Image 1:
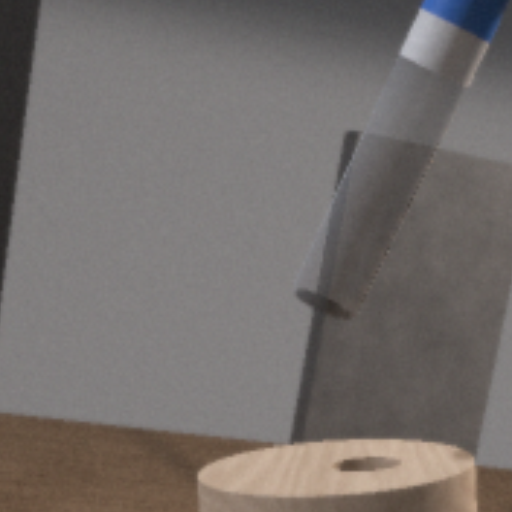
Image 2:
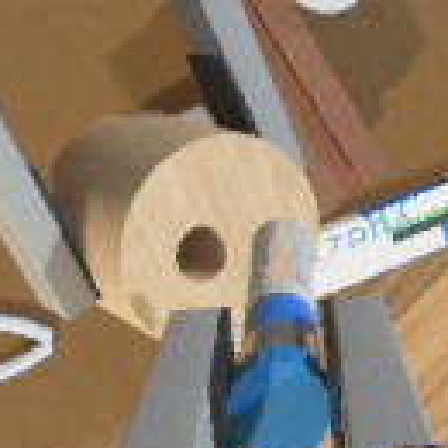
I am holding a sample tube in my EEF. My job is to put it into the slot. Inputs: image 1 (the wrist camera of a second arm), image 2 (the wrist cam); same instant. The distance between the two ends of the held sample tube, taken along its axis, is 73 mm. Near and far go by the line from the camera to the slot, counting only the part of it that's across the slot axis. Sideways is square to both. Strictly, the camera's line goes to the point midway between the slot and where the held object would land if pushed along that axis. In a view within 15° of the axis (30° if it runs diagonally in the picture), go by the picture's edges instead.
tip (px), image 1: (323,304)
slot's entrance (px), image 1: (366,464)
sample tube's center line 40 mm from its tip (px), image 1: (447,42)
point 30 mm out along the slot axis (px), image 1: (355,264)
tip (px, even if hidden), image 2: (281,245)
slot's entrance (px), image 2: (202,253)
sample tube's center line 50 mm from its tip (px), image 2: (279,346)
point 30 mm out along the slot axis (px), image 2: (284,289)
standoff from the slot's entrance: 24.7 mm
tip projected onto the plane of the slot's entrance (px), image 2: (214,219)
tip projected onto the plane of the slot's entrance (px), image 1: (333,471)
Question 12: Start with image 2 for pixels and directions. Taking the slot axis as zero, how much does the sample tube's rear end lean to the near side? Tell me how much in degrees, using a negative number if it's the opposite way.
27
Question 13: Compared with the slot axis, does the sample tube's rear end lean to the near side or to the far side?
near side
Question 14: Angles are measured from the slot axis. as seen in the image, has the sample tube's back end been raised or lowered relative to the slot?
it's been lowered.
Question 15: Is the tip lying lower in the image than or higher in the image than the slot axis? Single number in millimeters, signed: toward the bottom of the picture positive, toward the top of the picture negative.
-6.6
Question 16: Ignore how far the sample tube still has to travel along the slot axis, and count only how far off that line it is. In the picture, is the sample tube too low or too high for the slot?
It's too high in the picture.
